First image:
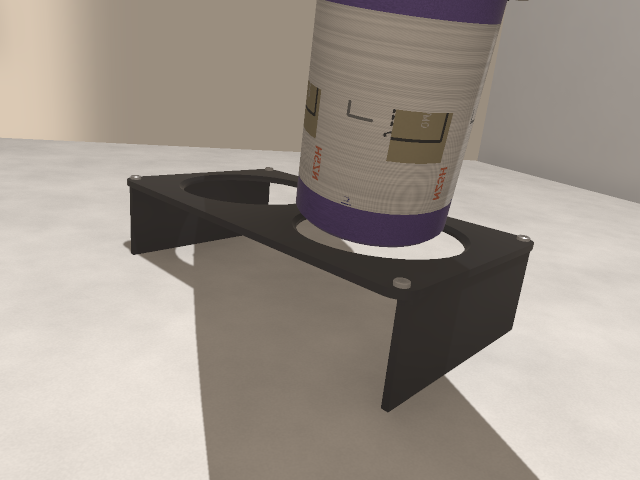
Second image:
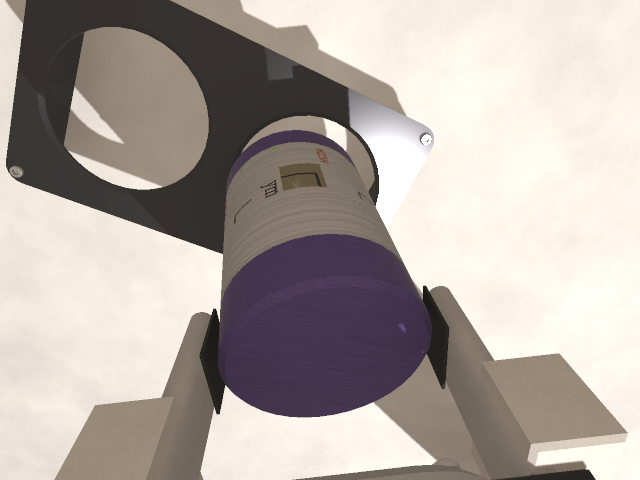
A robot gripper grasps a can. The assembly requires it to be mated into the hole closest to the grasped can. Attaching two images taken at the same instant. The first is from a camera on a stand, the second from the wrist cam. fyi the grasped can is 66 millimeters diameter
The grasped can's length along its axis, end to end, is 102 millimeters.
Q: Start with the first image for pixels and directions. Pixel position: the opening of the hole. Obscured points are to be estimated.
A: (379,229)

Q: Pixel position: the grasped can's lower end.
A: (369,211)

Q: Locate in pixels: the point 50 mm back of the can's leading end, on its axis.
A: (390,97)

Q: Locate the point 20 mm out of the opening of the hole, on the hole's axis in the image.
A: (385,184)

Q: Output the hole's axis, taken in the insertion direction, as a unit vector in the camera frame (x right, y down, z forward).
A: [-0.09, 0.95, 0.29]

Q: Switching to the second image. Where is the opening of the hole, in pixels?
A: (305,189)

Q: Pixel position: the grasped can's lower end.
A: (293,191)

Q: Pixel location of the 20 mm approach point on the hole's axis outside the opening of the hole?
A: (306,203)

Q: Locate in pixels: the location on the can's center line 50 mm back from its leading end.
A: (306,253)

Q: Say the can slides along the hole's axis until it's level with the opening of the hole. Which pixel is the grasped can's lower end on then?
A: (293,187)

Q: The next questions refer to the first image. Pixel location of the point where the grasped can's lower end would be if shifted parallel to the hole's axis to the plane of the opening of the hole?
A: (367,226)

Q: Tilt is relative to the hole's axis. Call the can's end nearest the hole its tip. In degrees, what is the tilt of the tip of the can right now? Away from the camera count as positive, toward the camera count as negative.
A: +12.0°

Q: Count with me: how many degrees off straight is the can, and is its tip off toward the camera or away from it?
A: 12.0 degrees, away from the camera.

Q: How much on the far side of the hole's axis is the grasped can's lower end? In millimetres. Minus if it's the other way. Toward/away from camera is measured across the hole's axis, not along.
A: 2.6

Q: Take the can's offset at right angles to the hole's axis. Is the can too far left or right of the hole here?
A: left

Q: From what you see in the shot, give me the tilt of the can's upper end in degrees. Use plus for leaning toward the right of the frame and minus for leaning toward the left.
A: 3.3°

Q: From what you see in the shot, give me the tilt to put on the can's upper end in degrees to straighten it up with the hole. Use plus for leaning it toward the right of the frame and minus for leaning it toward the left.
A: -3.3°

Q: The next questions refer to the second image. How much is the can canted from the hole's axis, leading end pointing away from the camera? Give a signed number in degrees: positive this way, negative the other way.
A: -11.2

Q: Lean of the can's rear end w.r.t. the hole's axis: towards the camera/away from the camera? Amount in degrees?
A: Away, 11.2°
